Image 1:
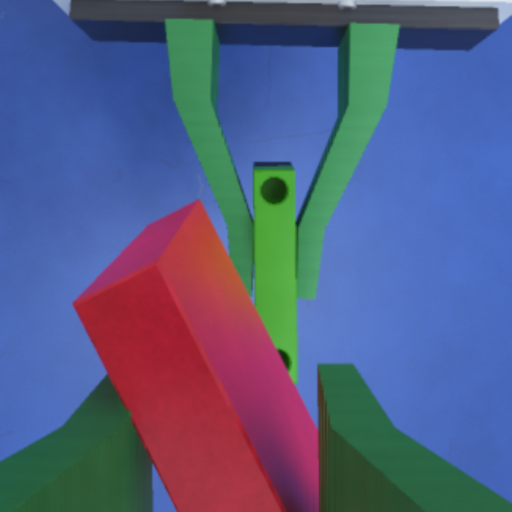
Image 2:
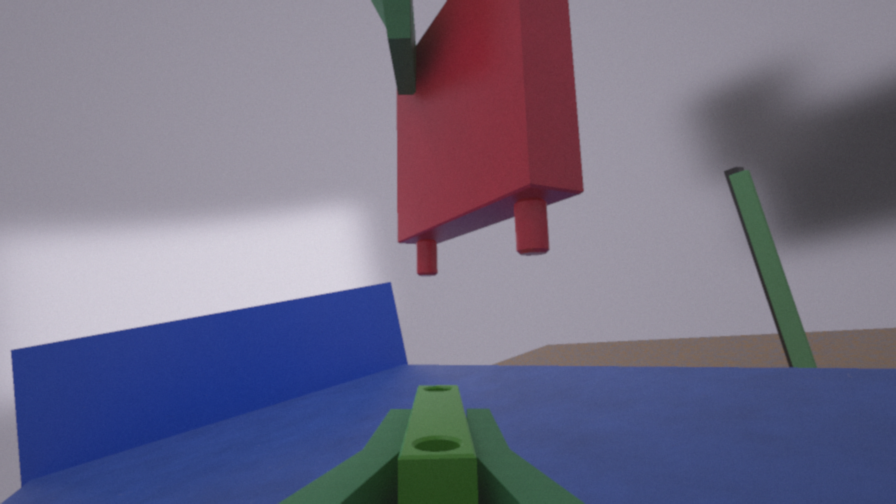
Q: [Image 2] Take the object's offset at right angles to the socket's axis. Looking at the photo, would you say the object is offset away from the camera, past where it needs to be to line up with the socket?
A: Yes
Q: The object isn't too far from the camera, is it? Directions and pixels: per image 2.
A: Yes, it is.
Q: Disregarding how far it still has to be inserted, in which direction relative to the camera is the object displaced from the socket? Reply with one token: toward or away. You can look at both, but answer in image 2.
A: away
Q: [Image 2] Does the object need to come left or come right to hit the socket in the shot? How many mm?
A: Left, 7.1 mm
